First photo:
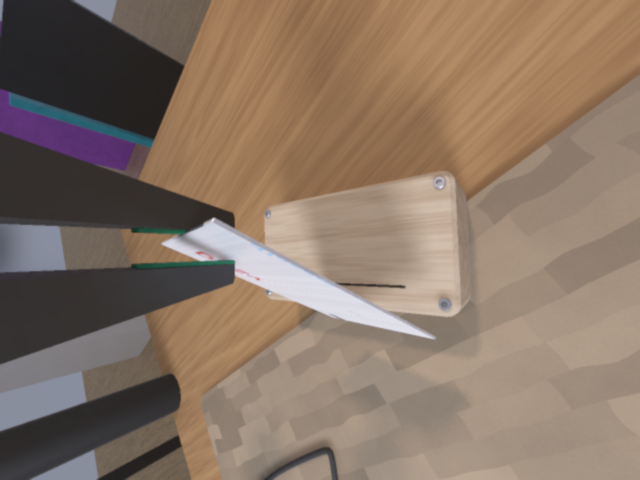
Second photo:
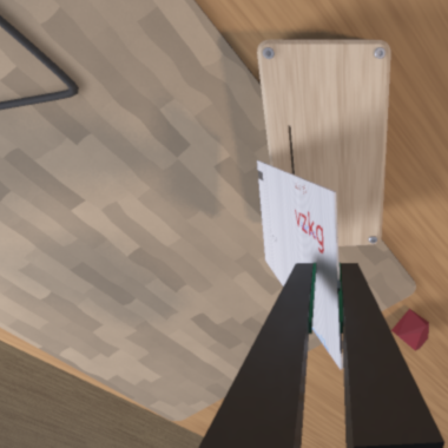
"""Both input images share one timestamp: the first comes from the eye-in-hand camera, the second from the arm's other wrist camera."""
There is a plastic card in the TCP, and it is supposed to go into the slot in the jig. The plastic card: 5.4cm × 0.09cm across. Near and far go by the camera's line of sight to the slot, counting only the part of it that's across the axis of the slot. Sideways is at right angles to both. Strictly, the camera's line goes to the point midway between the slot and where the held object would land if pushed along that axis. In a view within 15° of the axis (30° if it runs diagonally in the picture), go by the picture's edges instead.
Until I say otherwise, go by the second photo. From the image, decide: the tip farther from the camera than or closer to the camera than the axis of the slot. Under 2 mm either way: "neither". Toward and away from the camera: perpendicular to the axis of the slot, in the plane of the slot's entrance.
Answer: farther

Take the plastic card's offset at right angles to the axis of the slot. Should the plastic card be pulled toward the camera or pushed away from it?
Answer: pulled

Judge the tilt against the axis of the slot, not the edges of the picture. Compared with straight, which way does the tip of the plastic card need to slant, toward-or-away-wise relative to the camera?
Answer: Toward the camera

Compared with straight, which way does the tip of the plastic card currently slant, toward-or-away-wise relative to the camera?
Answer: Away from the camera

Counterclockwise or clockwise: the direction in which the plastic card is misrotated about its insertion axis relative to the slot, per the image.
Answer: clockwise

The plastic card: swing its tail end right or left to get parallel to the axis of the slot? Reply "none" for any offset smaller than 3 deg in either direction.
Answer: left

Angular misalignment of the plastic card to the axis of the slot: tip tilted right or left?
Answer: left

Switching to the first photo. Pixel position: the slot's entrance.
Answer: (351, 284)

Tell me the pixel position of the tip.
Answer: (375, 325)

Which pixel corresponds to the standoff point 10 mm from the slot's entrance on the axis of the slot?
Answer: (341, 286)

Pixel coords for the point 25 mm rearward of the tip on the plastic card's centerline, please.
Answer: (337, 308)

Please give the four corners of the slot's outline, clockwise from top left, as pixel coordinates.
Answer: (310, 281), (403, 285), (403, 288), (311, 284)

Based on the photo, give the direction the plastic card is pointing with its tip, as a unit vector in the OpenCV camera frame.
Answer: [0.71, 0.44, 0.55]

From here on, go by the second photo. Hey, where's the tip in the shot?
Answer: (262, 211)

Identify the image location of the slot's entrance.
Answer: (293, 175)

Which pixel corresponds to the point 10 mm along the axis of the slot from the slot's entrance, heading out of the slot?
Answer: (291, 184)

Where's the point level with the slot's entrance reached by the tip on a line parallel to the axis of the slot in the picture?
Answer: (265, 203)

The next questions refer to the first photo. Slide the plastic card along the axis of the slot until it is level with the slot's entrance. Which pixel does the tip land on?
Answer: (383, 321)
